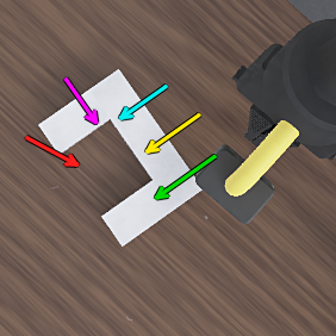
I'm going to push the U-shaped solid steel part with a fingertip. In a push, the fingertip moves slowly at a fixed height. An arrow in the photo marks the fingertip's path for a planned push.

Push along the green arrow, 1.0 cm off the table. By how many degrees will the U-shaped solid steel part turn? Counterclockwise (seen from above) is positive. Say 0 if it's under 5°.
-27

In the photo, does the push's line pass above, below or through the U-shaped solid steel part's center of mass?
Below it

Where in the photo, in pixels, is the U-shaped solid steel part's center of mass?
(127, 152)

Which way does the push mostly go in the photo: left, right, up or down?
left
